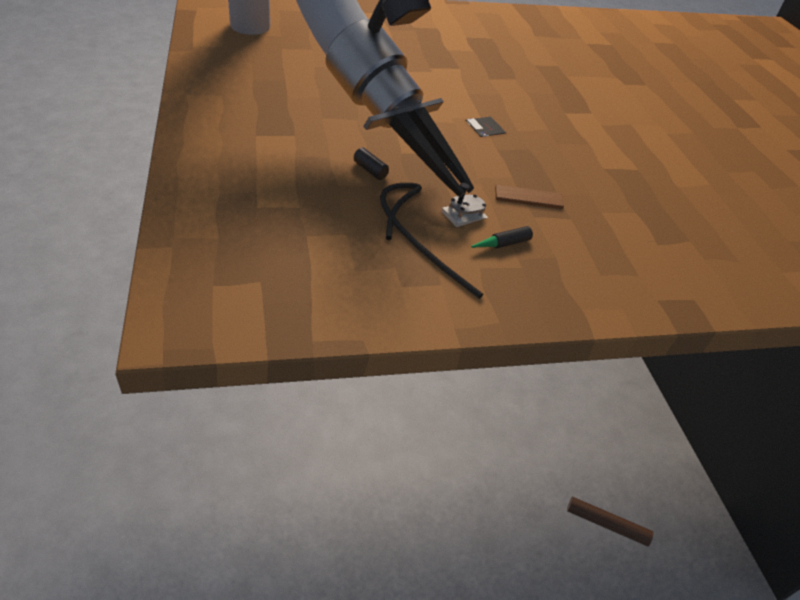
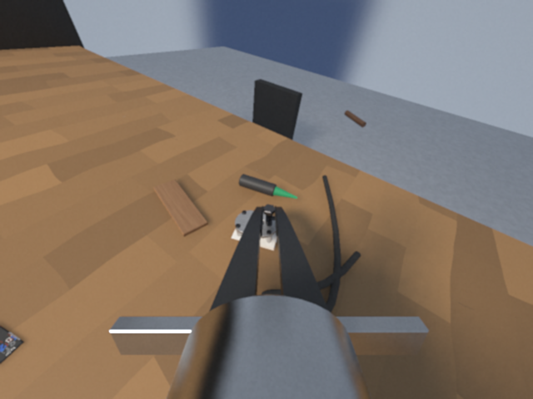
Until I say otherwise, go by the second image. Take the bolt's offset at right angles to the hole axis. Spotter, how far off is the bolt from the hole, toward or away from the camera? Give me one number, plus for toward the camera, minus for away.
+3.8 mm

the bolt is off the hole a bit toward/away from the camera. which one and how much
toward, 3.8 mm

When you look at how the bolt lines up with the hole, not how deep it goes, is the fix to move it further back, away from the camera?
Yes

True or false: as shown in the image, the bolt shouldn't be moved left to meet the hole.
False
